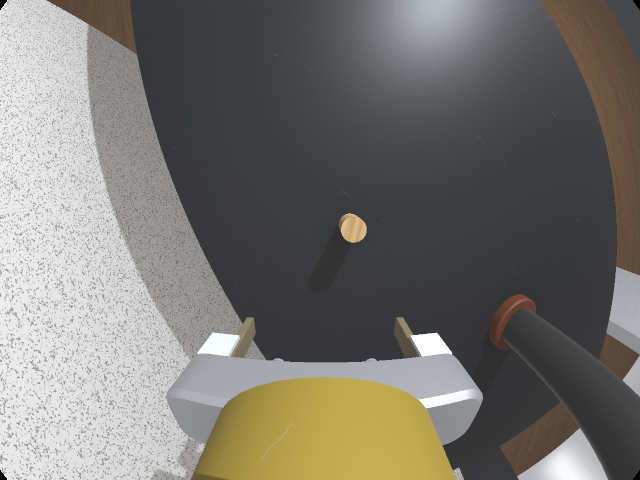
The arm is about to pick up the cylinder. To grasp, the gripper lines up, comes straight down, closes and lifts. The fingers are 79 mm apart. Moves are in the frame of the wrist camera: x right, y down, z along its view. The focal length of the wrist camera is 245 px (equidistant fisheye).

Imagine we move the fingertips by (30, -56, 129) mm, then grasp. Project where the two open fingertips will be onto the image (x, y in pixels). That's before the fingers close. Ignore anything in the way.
(313, 233) and (387, 233)

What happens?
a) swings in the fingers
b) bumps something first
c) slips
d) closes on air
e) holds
e
